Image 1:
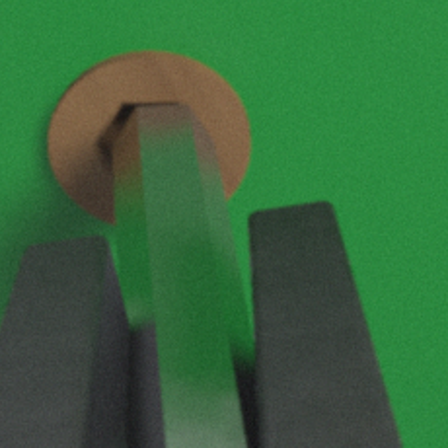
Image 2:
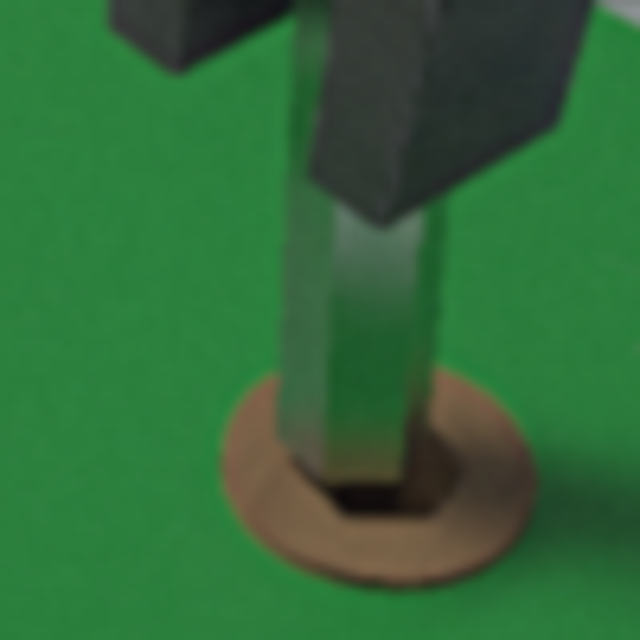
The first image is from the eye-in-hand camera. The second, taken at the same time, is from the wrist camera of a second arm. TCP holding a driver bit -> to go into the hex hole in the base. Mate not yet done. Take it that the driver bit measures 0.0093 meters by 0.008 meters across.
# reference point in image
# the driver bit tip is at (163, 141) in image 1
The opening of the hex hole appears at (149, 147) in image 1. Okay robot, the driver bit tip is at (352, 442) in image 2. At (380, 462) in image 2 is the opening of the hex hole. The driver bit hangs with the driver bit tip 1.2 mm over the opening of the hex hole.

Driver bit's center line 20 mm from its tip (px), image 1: (179, 274)
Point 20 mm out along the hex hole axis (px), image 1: (139, 287)
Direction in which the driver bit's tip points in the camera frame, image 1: [-0.12, -0.34, 0.93]
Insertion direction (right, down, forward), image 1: [-0.02, -0.38, 0.93]
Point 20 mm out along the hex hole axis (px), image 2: (428, 210)
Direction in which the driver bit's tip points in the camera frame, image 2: [-0.01, 0.76, 0.65]
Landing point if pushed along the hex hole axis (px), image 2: (349, 456)
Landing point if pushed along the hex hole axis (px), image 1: (163, 134)
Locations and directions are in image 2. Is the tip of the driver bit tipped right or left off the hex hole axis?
Right
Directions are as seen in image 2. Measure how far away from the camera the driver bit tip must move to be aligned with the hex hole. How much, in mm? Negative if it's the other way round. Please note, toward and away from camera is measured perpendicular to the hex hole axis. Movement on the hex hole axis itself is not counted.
0
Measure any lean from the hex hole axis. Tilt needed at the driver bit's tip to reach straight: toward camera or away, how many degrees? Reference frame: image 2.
Away, 3°
